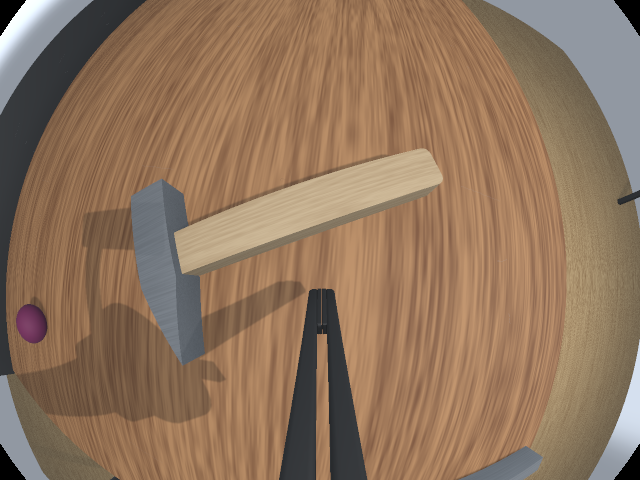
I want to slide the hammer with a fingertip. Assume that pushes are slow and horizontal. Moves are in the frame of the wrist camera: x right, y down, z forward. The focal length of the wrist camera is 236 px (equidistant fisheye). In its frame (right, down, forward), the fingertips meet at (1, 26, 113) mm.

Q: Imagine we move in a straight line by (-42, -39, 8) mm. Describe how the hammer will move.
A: It slides, and turns counterclockwise by about 20° (seen from above).

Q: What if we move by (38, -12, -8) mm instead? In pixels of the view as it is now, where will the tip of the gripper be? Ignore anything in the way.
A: (402, 269)
